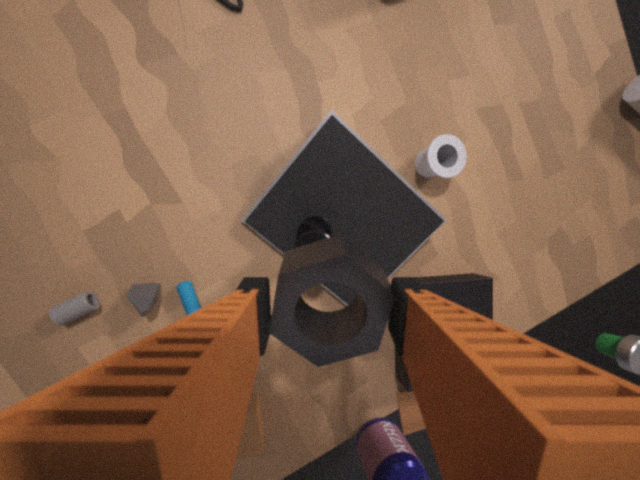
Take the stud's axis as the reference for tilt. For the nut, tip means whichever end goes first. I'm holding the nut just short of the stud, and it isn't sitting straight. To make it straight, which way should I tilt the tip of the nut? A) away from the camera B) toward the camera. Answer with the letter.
A

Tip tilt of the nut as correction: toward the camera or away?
As correction, the tip should be tilted 4° away from the camera.

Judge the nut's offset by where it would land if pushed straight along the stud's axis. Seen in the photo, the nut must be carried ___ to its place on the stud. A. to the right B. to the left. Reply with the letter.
B
